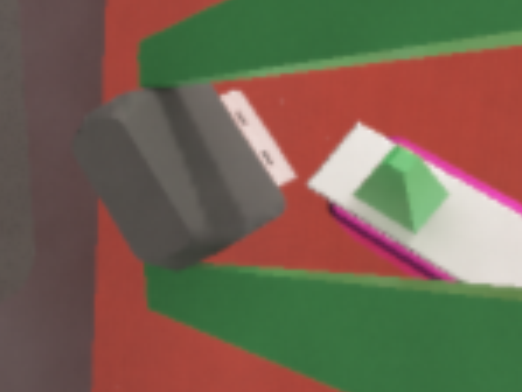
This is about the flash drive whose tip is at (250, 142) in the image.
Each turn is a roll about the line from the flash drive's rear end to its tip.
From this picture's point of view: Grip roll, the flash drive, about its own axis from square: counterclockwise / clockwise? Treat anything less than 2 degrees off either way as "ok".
counterclockwise
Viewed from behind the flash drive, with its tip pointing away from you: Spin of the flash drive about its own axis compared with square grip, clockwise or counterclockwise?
counterclockwise
